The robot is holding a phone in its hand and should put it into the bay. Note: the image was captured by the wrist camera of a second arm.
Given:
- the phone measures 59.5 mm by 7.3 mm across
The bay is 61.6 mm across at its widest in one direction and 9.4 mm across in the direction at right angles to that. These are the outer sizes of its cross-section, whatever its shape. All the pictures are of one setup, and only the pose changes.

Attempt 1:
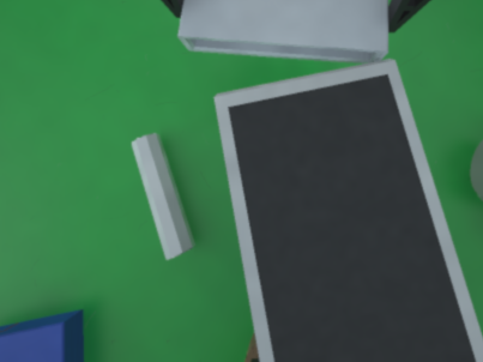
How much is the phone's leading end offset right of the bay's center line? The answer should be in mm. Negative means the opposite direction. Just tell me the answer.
8.2

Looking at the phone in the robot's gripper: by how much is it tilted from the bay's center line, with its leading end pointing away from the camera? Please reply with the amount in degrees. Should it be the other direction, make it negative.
-1
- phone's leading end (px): (304, 77)
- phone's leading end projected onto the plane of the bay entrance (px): (305, 53)
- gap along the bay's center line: 8.5 mm

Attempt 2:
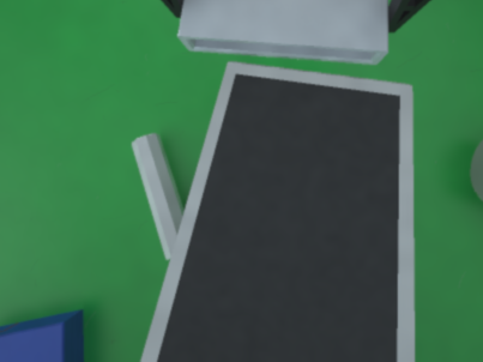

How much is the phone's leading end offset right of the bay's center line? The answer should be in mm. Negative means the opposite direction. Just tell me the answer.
12.2

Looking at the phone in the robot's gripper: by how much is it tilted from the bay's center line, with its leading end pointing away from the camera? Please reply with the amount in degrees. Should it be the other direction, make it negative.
14
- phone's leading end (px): (316, 76)
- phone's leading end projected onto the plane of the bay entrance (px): (317, 55)
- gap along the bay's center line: 7.3 mm

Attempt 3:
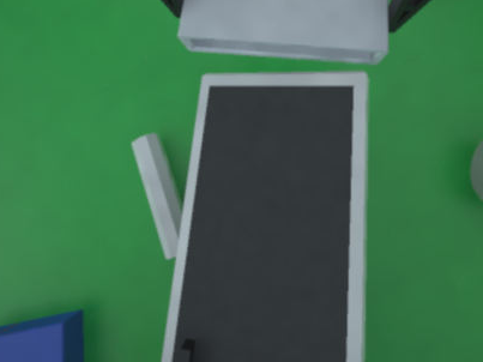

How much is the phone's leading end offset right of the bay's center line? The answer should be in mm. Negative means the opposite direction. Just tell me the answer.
0.3

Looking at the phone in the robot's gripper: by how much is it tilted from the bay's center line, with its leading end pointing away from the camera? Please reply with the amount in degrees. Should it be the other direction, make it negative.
0
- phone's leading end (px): (280, 74)
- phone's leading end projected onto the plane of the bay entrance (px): (281, 57)
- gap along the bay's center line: 6.3 mm

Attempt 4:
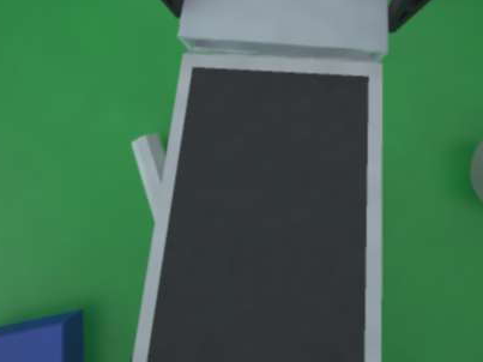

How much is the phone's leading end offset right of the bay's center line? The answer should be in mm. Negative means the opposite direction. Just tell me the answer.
-0.3

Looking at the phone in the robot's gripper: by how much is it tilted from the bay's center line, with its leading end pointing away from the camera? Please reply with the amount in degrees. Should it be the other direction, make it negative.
0
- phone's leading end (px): (280, 58)
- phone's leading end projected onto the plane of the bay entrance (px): (281, 42)
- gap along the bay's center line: 5.5 mm

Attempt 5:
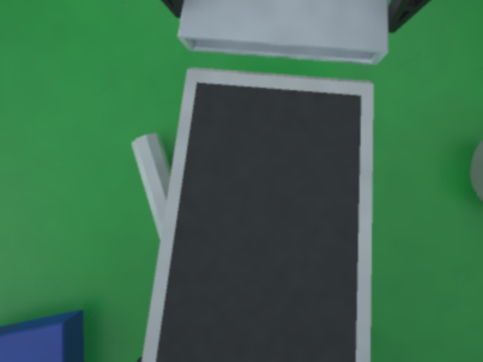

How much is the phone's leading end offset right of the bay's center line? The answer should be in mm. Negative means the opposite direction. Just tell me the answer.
0.0

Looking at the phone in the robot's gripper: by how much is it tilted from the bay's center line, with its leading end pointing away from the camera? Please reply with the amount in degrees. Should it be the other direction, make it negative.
0
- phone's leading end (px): (279, 76)
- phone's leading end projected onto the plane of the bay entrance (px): (281, 51)
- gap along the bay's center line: 8.8 mm

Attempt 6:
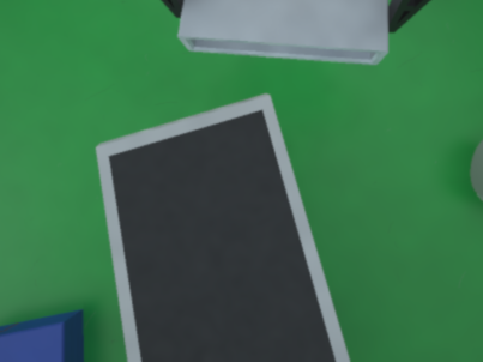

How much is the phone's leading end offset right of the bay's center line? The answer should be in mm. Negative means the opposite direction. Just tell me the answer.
-29.2

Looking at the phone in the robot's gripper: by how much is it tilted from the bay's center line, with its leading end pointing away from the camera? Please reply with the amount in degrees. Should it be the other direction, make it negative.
4
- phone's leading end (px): (186, 119)
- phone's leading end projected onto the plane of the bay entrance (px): (196, 50)
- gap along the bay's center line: 24.8 mm
